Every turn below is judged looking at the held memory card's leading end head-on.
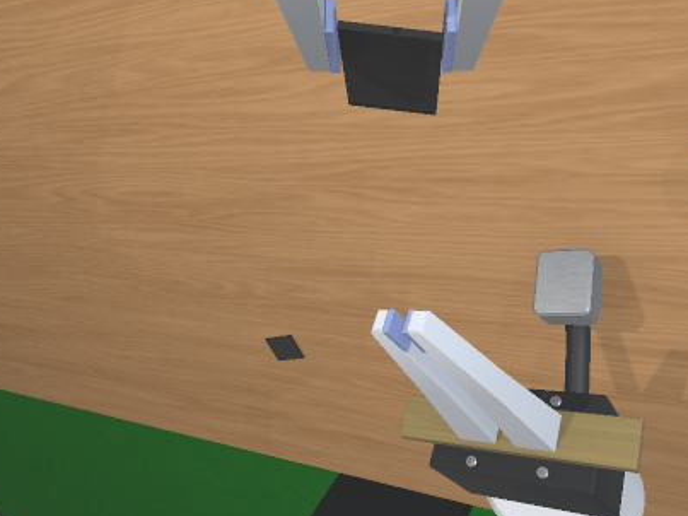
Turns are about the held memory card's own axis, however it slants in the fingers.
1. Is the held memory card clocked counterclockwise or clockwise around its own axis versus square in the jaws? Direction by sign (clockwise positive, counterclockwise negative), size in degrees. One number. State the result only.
-8.3

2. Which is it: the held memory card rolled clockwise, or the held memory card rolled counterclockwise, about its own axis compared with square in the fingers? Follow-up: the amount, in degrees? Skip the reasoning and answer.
Counterclockwise, 8.3°
